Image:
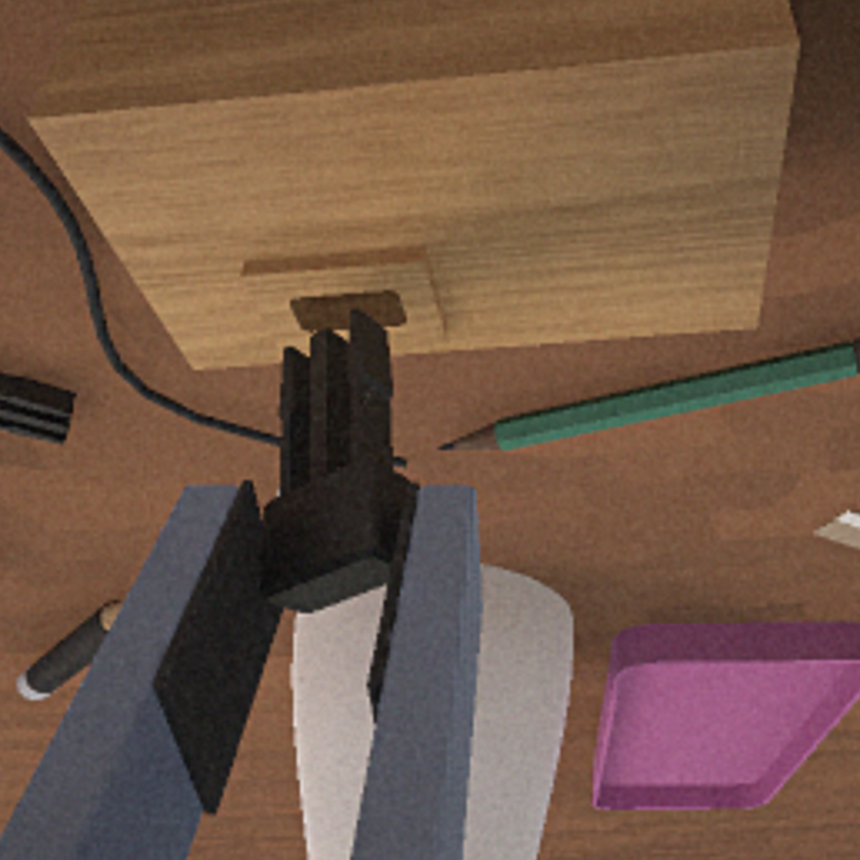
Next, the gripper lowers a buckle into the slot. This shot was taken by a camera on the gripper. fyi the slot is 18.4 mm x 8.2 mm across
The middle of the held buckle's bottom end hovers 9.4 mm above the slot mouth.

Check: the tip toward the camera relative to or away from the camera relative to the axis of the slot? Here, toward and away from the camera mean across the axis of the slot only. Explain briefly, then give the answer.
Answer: Tip at (335, 340), slot at (349, 312)
Gap along the axis ≈ 9.4 mm
Pushed straight in, it lands at (341, 296)
Its miss has a component of 13.7 px toward the camera
Scale that way ≈ 4.26 px/mm
Offset = 13.7 / 4.26 = 3.2 mm
Final answer: toward
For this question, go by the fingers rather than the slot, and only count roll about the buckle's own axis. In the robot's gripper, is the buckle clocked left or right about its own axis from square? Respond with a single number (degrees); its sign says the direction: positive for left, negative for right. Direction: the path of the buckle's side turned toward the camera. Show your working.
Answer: Across its tip, its midline runs from (299, 360) to (373, 319)
Square in the fingers, that would run from (285, 344) to (385, 336)
So it's rolled about 32° left
Final answer: 32
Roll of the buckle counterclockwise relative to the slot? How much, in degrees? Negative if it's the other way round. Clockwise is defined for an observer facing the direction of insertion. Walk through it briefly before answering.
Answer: Across its tip, its midline runs from (299, 360) to (373, 319)
Matched to the slot, that would run from (286, 347) to (384, 332)
So it's rolled about 26° counterclockwise
Final answer: 26
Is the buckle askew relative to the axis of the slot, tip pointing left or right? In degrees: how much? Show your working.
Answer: Tip at (335, 340)
30 mm back along its center line: (336, 507)
If it were straight, that would be at (311, 502)
The difference has a component of 24.9 px right
At about 7.31 px/mm, that's 24.9 / 7.31 = 3.4 mm
Its tail end leans asin(3.4 / 30) = 7° that way, so its tip points left
Final answer: left, 7°
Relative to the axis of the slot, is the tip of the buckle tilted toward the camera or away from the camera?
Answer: toward
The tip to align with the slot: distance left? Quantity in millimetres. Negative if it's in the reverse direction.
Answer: -1.5
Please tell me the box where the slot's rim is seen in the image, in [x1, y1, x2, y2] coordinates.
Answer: [286, 289, 409, 333]
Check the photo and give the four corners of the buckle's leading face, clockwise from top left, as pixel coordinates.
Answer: (282, 349), (357, 307), (388, 331), (315, 370)
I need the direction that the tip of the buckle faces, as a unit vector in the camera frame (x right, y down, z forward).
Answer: [-0.11, -0.88, 0.45]
